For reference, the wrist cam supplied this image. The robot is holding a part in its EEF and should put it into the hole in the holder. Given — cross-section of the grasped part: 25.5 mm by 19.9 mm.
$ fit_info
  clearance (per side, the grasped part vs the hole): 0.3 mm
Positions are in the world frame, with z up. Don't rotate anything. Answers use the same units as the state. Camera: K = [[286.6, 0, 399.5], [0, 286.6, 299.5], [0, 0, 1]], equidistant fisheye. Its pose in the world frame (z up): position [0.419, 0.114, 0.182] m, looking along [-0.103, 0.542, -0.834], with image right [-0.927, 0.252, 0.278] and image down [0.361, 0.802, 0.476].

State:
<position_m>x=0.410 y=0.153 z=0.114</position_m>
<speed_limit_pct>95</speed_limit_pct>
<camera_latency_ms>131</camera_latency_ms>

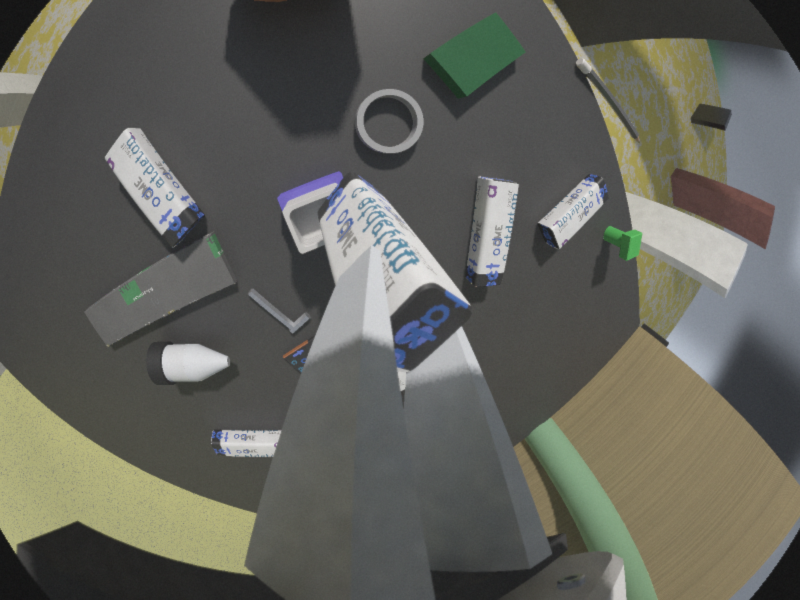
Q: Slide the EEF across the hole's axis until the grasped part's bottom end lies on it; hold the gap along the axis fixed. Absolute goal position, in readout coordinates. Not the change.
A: x=0.426 y=0.158 z=0.114
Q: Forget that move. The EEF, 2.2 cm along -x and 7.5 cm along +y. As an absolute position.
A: x=0.388 y=0.228 z=0.114
